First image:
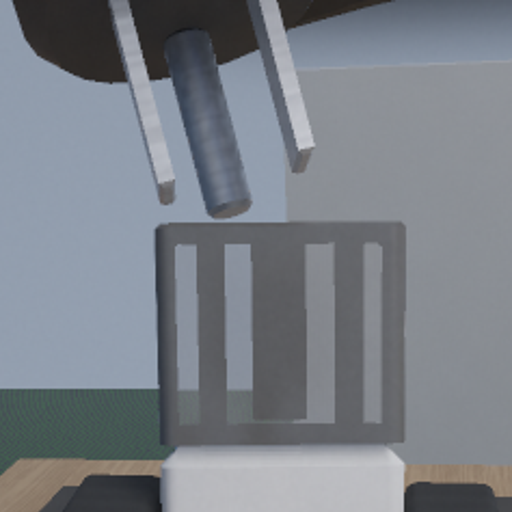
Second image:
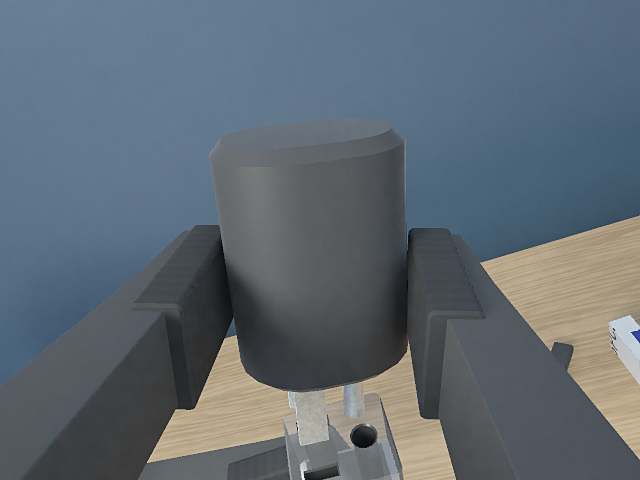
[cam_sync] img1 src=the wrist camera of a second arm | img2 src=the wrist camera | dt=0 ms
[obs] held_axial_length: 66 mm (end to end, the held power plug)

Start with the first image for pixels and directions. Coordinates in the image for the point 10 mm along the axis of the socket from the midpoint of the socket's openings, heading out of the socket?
[277, 125]
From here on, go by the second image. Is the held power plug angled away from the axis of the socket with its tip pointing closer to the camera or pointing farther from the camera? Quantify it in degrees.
14° closer
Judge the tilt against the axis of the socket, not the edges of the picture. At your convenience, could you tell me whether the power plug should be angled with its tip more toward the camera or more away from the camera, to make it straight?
Away
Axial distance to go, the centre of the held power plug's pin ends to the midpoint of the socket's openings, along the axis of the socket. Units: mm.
3.5 mm
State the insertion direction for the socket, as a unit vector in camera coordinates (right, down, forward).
[0.18, 0.79, 0.59]
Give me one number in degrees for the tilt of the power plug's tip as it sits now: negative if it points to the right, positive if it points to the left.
+9°
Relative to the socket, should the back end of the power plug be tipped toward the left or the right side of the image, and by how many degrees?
Toward the left side, 9 degrees
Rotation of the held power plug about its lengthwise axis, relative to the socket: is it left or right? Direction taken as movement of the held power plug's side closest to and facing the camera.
Right
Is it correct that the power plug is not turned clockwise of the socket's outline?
Yes
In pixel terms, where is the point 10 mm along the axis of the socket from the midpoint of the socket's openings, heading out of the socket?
[331, 416]
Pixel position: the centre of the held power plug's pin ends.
[330, 417]
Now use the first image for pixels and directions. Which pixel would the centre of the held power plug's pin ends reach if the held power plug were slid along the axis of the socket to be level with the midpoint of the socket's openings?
[234, 233]
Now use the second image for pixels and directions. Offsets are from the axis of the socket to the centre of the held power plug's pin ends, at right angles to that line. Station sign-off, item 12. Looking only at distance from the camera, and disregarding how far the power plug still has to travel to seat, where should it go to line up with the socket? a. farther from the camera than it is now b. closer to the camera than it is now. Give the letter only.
b
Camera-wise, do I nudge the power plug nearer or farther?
nearer
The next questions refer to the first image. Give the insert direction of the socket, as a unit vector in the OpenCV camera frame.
[0.01, 0.99, 0.16]
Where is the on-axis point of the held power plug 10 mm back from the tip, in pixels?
[206, 93]
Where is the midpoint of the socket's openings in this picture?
[278, 234]
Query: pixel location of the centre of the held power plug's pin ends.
[233, 195]
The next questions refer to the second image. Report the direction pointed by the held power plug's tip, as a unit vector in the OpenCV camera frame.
[0.08, 0.93, 0.36]
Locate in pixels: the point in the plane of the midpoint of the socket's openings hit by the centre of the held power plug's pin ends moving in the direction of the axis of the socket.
[332, 426]
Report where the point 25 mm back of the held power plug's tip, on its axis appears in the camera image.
[321, 323]
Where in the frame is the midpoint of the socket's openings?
[338, 441]
